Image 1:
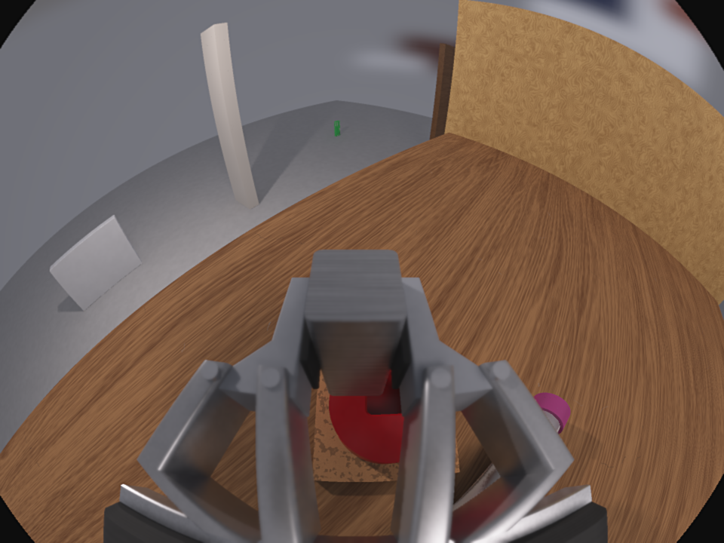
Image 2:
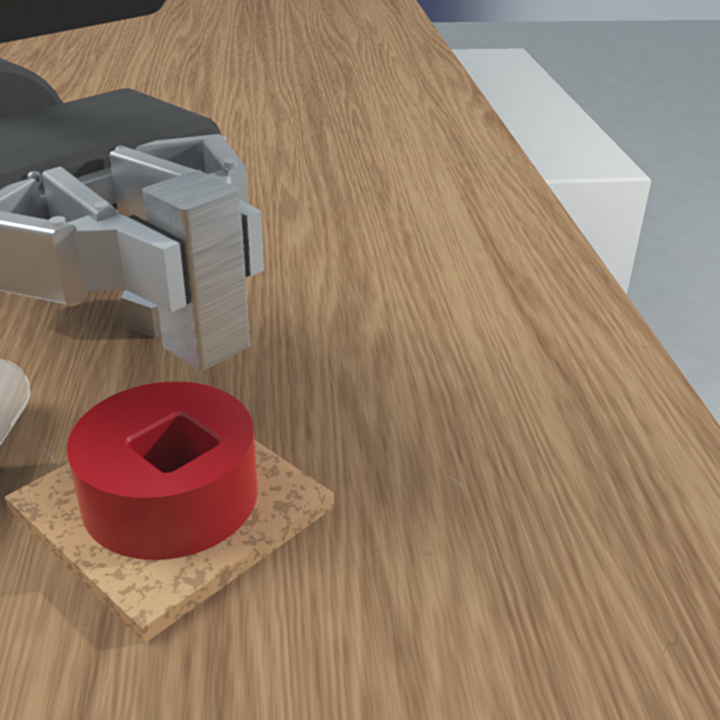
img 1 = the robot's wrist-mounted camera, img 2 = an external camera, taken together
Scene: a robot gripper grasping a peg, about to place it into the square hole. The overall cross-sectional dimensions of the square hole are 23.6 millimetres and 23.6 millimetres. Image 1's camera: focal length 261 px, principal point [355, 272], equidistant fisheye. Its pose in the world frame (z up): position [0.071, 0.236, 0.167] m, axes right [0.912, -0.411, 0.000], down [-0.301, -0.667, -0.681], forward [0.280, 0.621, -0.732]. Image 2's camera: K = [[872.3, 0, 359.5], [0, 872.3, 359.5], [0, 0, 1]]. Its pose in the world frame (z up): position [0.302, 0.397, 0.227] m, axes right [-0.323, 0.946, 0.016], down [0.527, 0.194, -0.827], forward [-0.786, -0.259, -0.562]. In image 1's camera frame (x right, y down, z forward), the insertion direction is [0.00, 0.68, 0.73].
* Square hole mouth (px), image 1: [389, 392]
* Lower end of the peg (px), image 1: [355, 371]
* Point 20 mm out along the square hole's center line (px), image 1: [394, 379]
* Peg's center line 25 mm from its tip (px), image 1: [355, 343]
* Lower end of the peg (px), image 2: [206, 345]
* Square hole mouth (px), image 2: [173, 441]
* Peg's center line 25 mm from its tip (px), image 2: [200, 279]
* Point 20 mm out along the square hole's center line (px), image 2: [167, 393]
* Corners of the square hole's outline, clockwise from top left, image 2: [124, 441], [180, 411], [222, 440], [166, 473]
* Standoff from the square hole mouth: 30.9 mm
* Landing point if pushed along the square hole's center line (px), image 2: [213, 418]
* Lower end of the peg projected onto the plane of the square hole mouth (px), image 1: [355, 392]

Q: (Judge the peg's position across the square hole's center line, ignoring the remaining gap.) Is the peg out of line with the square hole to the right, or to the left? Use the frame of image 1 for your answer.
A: left

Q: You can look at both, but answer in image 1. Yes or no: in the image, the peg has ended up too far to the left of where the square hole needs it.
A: Yes

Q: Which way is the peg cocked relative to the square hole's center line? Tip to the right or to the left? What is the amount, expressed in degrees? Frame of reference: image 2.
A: 0°

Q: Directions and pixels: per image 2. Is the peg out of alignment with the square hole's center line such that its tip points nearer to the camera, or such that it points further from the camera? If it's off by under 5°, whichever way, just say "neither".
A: neither
